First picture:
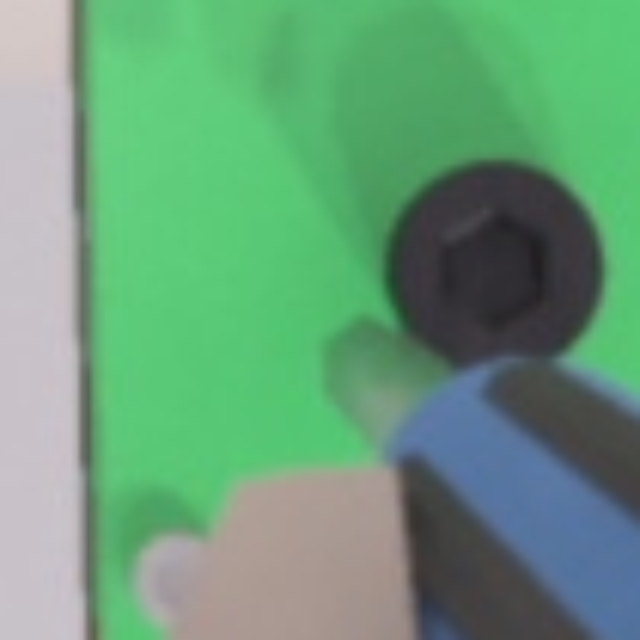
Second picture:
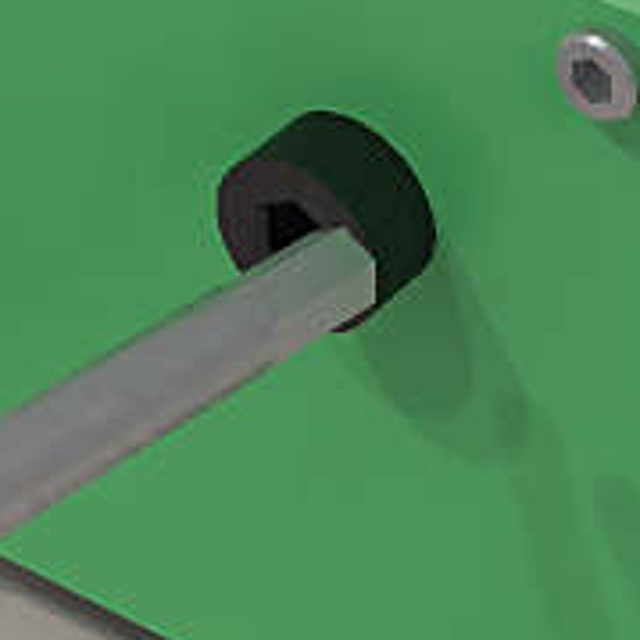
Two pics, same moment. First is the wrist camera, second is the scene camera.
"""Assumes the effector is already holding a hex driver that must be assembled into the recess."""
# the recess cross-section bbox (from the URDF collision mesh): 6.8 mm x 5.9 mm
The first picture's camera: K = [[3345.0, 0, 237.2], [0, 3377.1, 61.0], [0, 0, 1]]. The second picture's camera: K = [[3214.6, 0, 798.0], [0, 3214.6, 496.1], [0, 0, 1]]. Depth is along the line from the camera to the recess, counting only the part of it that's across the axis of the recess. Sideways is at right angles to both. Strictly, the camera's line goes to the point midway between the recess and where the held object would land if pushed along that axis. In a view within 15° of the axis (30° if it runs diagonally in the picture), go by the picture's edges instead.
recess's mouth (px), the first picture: [496, 268]
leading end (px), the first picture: [365, 364]
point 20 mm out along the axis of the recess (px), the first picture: [518, 265]
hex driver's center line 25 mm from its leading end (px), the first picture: [414, 411]
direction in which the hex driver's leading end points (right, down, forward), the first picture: [-0.07, -0.01, 1.00]
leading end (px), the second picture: [347, 264]
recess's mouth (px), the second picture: [295, 246]
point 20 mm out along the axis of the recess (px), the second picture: [104, 403]
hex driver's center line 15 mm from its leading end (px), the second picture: [185, 363]
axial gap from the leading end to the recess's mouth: 5.3 mm
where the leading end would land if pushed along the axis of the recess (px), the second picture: [396, 224]
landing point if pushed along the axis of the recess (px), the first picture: [363, 363]

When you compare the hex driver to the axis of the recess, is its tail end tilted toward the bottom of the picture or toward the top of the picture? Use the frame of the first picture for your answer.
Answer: down

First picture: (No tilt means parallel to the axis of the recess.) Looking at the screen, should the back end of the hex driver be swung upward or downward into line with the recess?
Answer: upward

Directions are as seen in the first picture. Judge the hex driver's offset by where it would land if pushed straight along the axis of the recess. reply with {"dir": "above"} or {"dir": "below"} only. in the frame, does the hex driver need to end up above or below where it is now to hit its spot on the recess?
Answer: {"dir": "above"}

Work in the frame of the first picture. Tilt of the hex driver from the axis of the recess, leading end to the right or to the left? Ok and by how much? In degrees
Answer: 5° left

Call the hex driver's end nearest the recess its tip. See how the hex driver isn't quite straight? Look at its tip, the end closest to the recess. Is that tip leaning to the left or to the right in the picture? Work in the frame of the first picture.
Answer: Left
